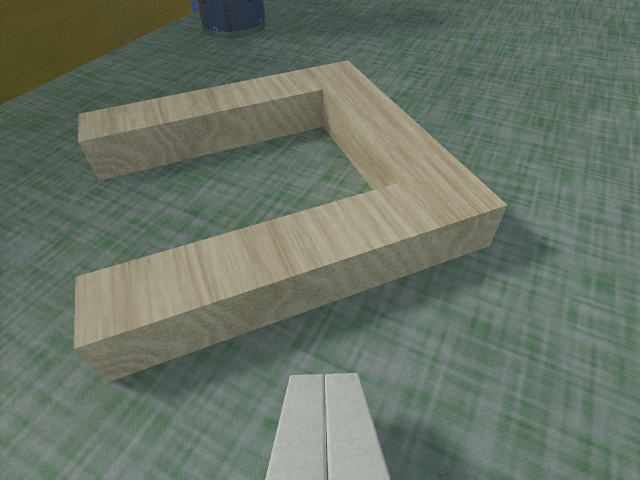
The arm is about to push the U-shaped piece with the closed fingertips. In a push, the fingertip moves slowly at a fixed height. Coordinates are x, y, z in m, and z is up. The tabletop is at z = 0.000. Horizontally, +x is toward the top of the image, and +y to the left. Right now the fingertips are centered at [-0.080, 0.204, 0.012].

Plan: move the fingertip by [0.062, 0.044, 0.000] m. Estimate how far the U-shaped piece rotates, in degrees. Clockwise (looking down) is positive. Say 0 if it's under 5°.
19

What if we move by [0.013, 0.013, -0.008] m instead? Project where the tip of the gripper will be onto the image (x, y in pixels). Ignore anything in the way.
[282, 373]

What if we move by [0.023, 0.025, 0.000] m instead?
[242, 332]

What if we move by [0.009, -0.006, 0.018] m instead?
[348, 343]

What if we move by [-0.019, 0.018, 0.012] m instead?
[241, 477]
